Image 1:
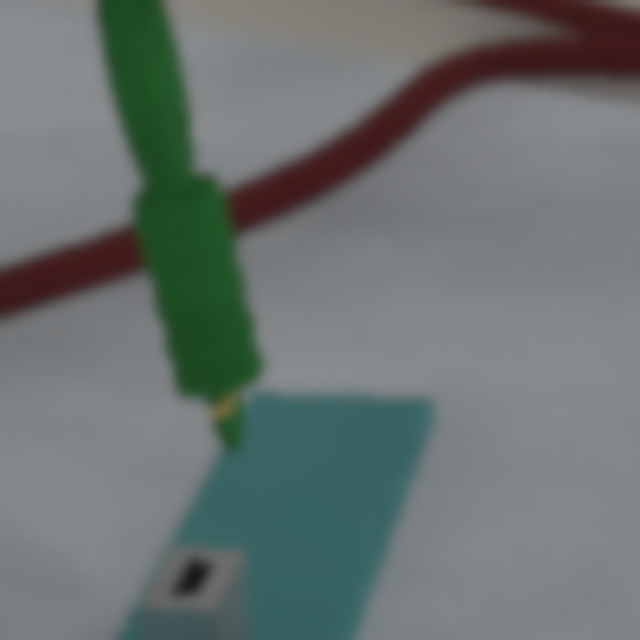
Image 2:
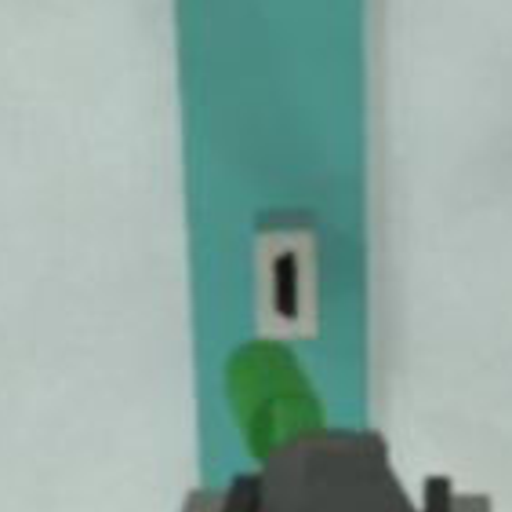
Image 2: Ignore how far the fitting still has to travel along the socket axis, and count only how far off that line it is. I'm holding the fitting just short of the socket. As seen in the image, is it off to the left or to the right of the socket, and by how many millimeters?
To the left, 3.0 mm

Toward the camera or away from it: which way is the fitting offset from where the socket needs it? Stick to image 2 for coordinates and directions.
Away

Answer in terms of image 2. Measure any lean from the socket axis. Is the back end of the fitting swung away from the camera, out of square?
No

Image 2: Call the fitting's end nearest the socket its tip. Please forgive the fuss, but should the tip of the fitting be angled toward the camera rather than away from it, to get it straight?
Yes

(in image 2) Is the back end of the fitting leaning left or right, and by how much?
Right, 9°

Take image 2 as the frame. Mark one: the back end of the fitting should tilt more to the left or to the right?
left
